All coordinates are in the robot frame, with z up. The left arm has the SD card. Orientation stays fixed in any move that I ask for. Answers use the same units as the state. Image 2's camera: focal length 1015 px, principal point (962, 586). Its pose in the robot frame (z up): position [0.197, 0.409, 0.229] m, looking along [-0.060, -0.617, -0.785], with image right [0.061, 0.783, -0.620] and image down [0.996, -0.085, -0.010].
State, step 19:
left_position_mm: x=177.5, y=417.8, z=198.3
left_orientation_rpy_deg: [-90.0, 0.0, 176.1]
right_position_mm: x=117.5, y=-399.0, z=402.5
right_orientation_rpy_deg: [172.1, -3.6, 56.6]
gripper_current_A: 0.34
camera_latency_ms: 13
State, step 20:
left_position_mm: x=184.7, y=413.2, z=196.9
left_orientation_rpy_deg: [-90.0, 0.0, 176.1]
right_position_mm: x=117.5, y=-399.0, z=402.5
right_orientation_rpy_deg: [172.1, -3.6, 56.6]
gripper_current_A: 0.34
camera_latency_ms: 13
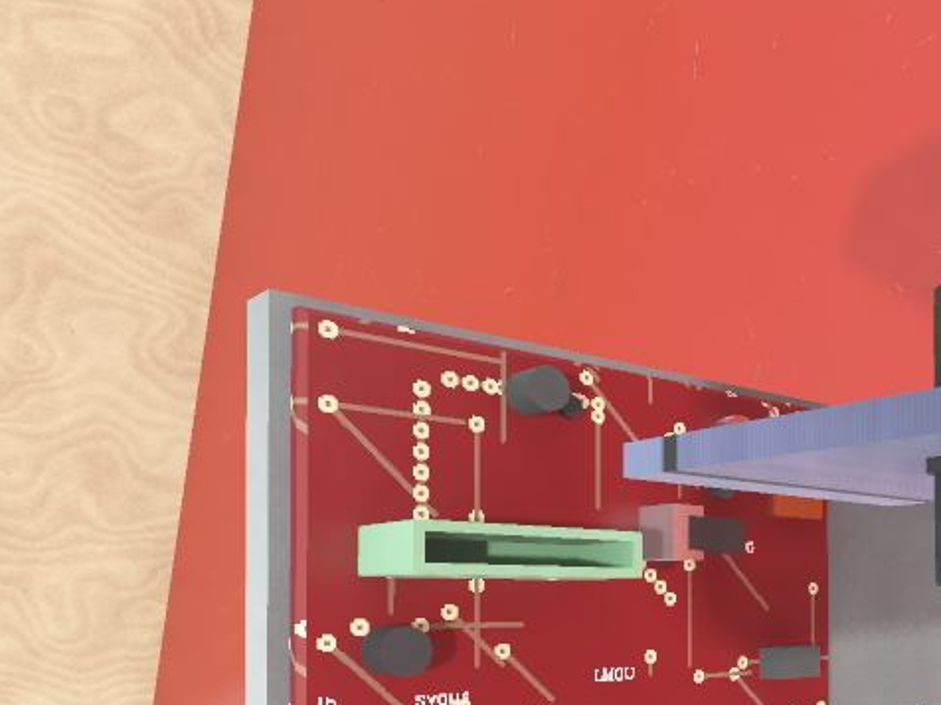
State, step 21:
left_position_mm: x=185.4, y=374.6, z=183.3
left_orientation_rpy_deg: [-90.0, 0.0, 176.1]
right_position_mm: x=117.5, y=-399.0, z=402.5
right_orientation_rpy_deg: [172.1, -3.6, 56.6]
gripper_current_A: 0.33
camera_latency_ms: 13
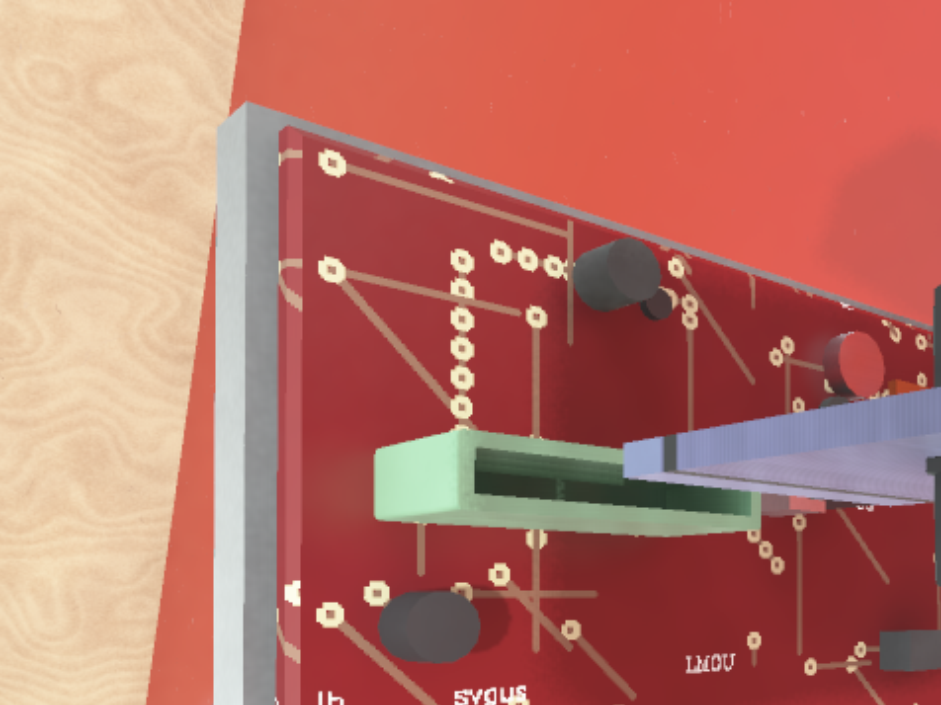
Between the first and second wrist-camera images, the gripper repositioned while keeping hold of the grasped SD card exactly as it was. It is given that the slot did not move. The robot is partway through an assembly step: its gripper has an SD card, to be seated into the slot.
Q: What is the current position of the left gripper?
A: x=185.4, y=374.6, z=183.3
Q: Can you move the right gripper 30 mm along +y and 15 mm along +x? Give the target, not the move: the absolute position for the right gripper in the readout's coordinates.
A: x=132.5, y=-369.0, z=402.5
